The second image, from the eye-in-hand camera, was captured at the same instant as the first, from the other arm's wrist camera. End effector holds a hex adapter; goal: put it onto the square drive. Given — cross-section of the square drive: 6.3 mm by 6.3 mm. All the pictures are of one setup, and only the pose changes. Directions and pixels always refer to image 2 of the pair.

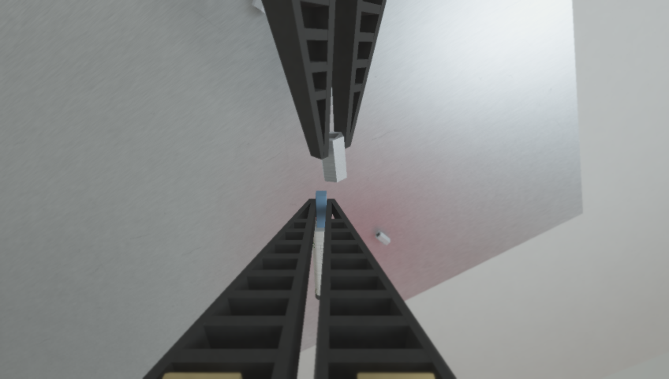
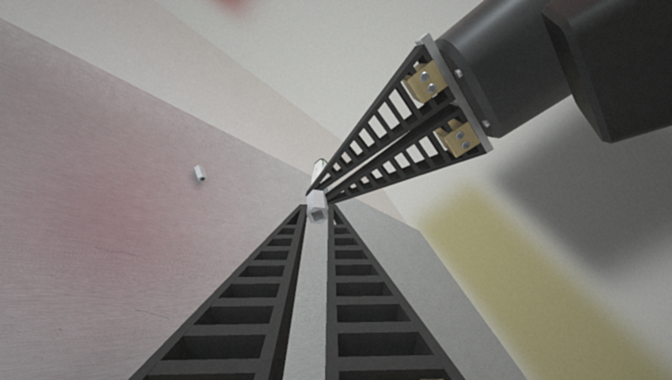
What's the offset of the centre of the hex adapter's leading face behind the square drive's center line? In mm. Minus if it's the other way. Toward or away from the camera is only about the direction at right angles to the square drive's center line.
-11
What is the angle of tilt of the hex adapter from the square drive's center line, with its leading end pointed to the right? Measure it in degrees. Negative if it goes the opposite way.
-5
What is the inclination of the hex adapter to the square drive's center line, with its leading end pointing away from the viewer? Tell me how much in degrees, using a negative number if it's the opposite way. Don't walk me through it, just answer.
-2
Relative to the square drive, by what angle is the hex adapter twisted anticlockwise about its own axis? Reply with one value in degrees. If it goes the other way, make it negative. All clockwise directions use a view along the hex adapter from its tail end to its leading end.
-21
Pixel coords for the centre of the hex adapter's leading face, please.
(316, 197)
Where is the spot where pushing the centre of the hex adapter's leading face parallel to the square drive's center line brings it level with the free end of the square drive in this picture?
(317, 189)
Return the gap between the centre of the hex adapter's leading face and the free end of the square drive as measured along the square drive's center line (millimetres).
15 mm

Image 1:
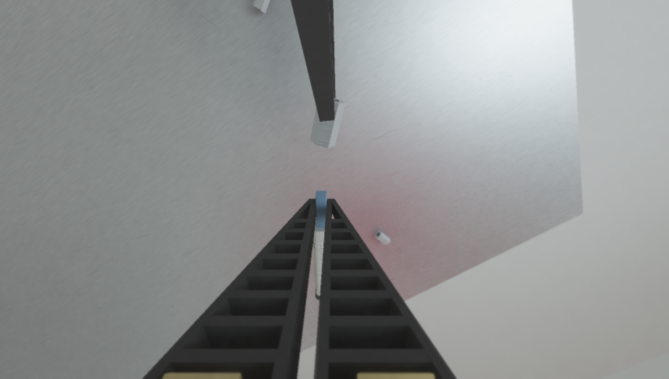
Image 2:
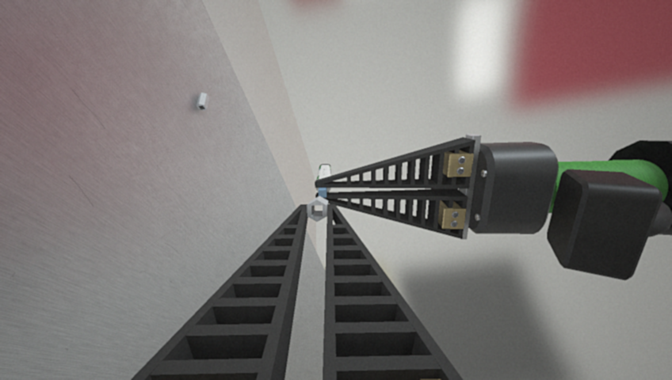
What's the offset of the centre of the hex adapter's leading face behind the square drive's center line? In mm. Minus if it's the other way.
-1
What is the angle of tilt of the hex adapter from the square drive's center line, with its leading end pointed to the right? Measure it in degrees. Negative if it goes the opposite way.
3
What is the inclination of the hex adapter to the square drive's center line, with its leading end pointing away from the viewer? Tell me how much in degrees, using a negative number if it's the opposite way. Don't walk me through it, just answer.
13
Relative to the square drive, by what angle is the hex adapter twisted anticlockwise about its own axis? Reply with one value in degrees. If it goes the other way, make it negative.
-2
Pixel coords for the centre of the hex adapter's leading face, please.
(319, 205)
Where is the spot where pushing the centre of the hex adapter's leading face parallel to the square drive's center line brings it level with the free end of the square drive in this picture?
(321, 192)
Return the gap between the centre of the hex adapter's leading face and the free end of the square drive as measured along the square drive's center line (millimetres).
31 mm

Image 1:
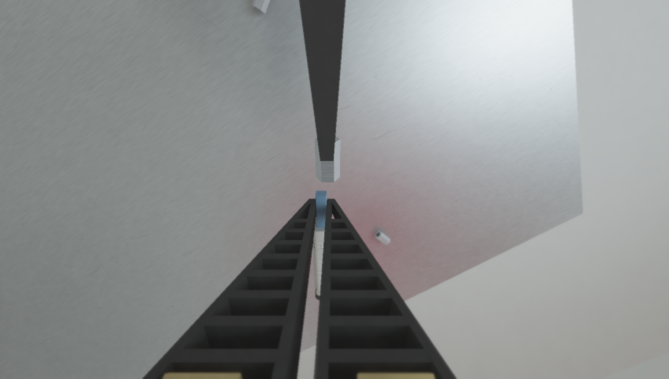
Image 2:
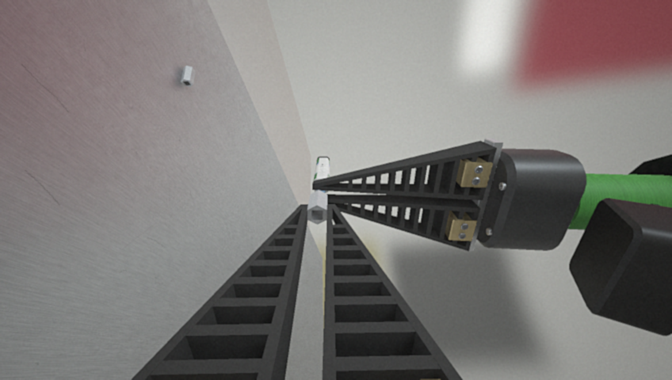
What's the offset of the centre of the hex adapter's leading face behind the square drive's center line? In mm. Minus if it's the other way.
-4
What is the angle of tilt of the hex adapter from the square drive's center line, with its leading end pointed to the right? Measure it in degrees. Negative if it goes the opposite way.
0
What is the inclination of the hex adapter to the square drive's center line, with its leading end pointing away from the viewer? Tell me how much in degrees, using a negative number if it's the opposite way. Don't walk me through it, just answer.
0
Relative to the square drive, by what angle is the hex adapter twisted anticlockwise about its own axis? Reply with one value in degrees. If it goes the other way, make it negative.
0
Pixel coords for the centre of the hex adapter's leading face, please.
(318, 198)
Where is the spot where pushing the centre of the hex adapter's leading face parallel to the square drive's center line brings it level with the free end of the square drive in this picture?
(319, 192)
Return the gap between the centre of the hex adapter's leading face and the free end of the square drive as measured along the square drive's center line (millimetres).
10 mm
